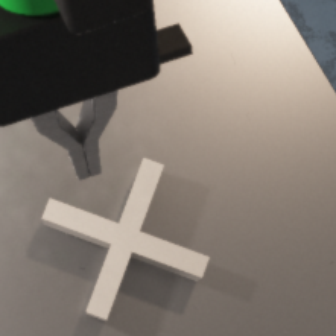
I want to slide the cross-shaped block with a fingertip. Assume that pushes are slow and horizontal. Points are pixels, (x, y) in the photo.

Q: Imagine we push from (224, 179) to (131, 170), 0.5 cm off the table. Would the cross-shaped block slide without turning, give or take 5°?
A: No.
